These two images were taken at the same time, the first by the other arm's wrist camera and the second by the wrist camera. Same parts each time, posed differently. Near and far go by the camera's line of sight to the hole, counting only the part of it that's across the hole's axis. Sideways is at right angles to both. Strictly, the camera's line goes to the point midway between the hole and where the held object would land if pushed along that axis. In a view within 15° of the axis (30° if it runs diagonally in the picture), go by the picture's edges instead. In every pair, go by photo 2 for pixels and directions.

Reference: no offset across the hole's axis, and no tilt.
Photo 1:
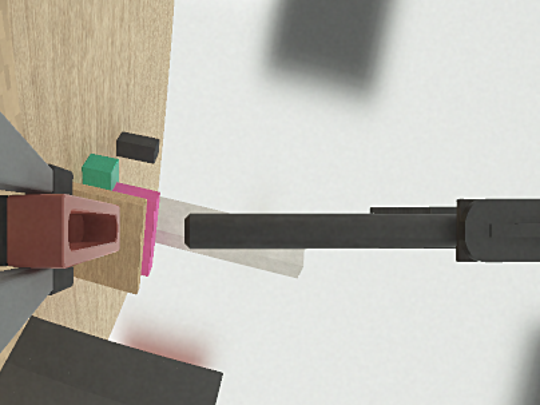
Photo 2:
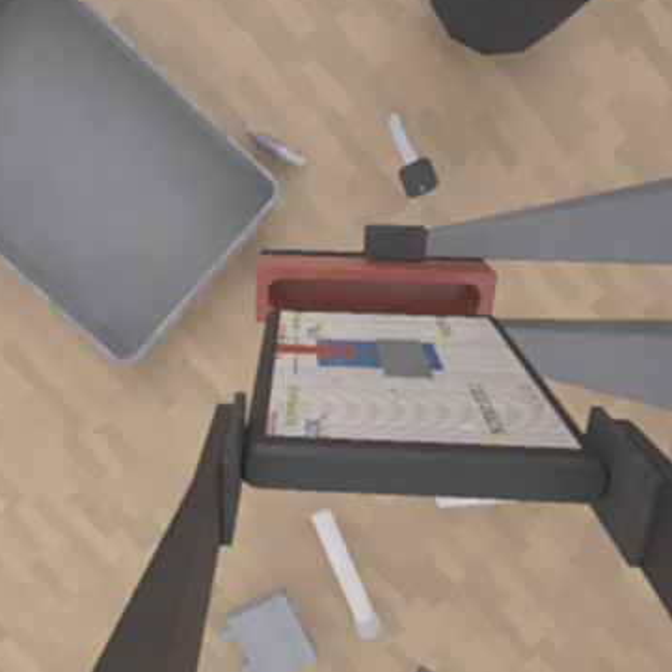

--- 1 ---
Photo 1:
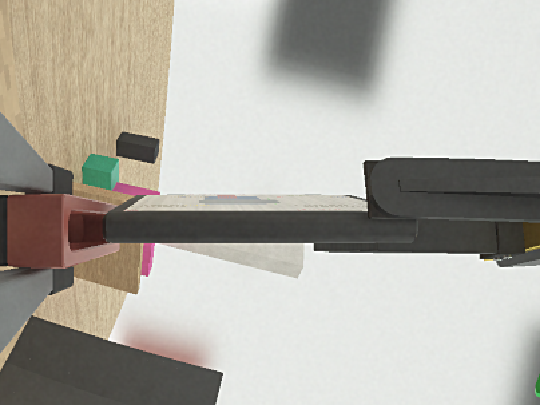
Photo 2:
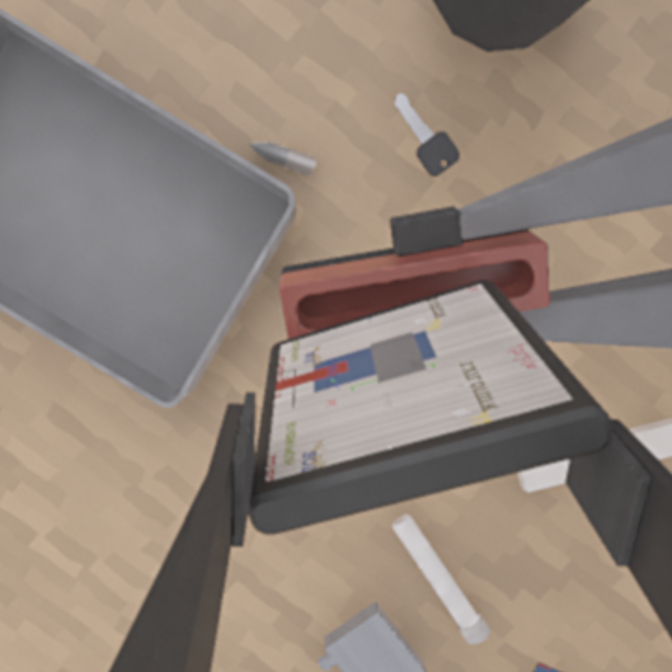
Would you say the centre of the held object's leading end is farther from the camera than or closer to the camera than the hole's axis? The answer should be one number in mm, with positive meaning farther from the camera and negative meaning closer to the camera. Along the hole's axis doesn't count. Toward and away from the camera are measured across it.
2.4

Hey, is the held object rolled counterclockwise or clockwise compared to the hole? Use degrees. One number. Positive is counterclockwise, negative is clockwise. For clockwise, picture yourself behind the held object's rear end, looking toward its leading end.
8

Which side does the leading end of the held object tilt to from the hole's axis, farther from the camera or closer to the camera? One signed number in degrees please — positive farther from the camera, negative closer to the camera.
0

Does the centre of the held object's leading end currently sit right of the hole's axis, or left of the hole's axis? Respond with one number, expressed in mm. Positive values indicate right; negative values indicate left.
-10.0
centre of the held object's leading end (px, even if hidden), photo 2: [381, 325]

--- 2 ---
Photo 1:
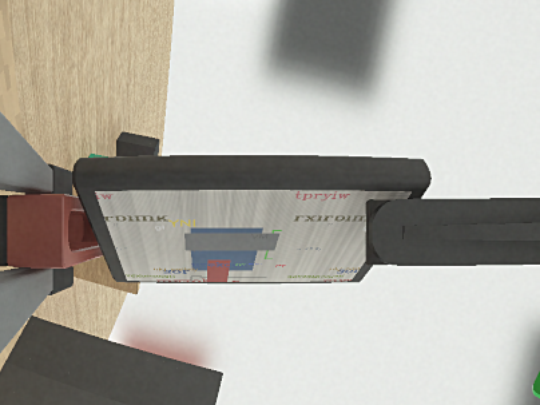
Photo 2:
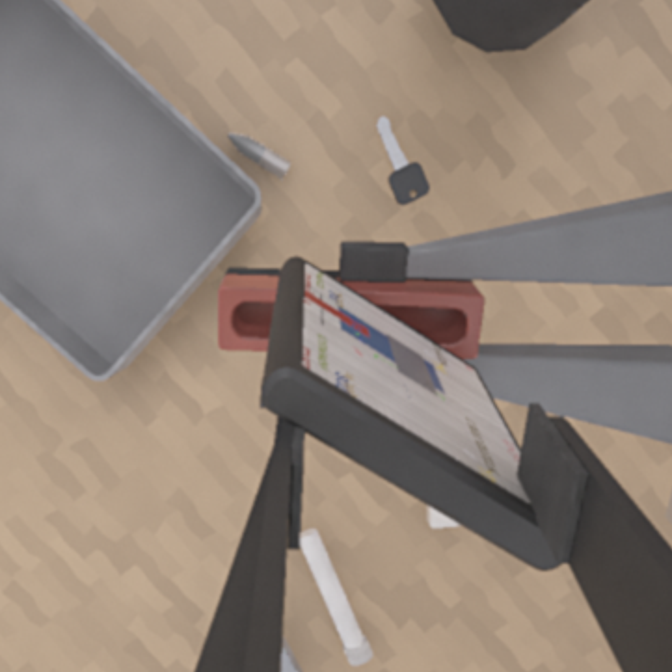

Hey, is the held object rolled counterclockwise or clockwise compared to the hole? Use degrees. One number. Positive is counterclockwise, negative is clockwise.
-31

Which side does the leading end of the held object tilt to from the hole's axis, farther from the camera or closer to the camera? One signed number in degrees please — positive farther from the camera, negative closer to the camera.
0

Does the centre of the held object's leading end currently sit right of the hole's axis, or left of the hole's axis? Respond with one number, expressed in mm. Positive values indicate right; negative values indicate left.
7.8
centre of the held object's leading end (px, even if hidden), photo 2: [380, 325]

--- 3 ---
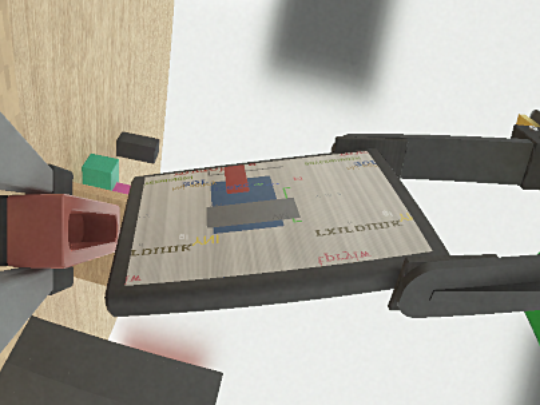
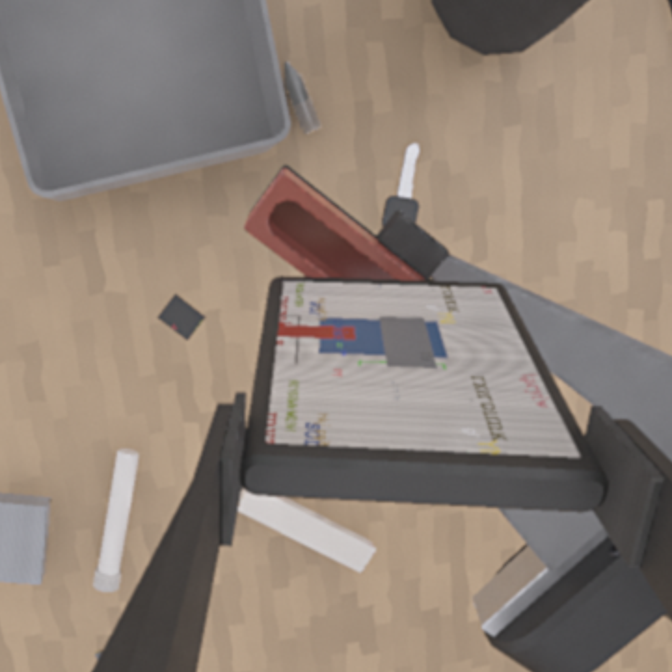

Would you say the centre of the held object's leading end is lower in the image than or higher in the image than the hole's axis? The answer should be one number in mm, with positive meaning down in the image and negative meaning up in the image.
0.9

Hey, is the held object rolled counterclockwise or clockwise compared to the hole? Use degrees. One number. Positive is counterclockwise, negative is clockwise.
36

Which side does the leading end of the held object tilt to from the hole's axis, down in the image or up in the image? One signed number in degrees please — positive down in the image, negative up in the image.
-7

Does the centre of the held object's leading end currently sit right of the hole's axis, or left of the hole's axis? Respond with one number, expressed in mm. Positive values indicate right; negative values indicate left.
4.4
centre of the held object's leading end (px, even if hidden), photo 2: [385, 293]

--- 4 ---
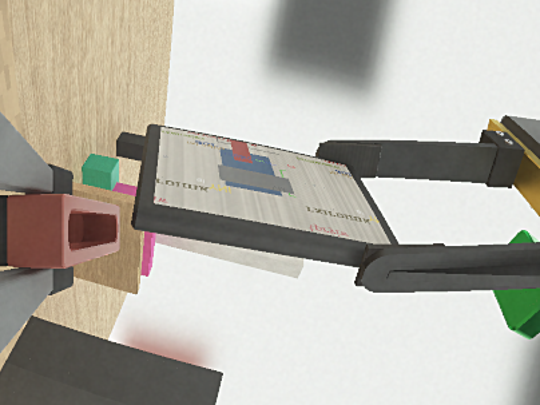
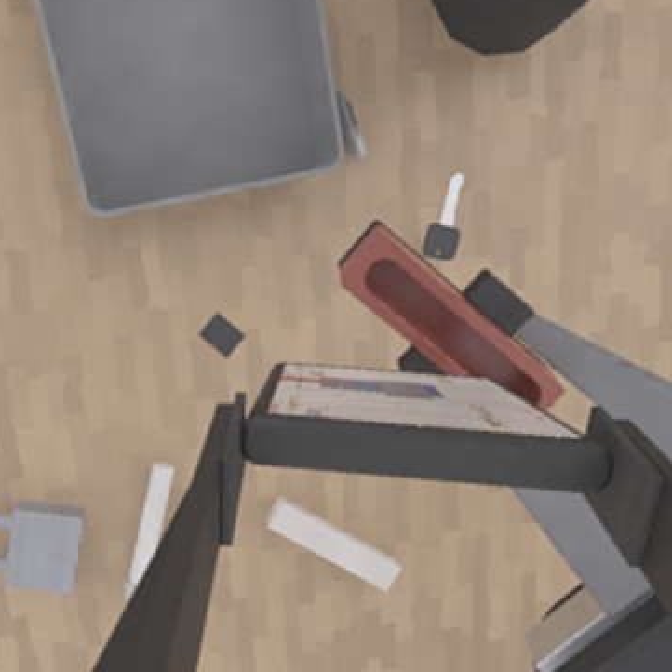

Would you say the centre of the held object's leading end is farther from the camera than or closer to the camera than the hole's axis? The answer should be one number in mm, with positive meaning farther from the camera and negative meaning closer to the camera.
0.8

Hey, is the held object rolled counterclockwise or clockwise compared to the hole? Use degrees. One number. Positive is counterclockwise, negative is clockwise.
36

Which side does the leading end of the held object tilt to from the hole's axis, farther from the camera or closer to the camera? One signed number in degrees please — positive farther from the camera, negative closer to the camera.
13

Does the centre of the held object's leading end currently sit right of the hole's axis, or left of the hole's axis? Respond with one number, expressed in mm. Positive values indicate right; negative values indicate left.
-21.5
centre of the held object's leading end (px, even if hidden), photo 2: [382, 384]

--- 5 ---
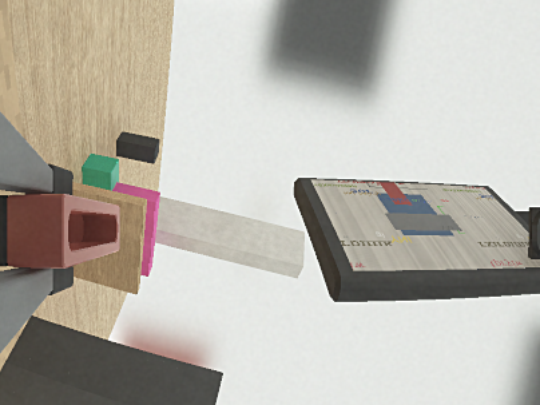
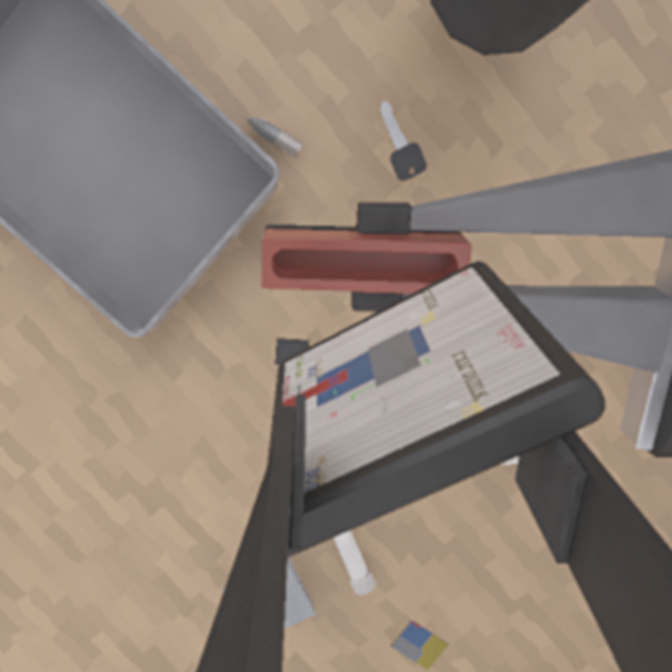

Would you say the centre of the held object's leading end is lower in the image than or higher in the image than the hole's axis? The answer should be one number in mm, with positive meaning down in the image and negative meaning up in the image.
0.0

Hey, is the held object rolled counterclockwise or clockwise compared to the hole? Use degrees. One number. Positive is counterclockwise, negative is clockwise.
31

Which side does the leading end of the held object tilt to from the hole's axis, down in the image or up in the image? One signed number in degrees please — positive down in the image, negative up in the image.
1

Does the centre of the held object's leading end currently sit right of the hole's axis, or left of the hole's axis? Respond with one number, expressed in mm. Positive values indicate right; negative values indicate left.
0.0
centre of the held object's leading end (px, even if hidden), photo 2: [381, 325]
